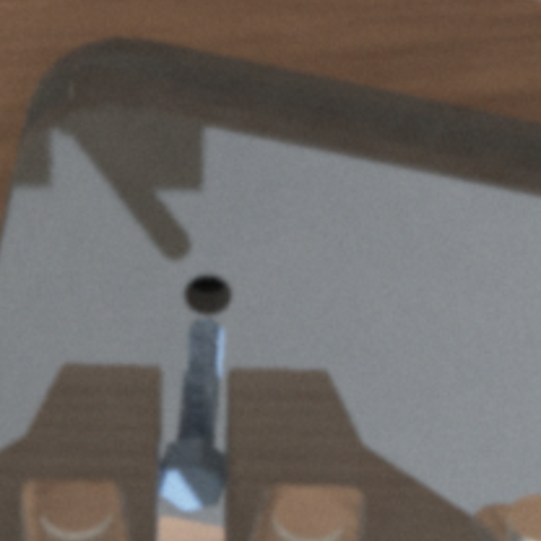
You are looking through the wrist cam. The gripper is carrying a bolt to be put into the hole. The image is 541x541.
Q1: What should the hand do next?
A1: Swing the bolt's rear end 4° right and 7° to the near side, pivoting on its tip. Then guide it straight in.
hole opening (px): (207, 295)
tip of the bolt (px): (206, 330)
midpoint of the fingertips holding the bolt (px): (193, 438)
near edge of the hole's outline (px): (208, 274)
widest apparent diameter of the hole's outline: 48 px
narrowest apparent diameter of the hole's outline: 41 px
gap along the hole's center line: 5 mm
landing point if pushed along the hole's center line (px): (206, 296)
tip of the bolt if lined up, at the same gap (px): (207, 328)
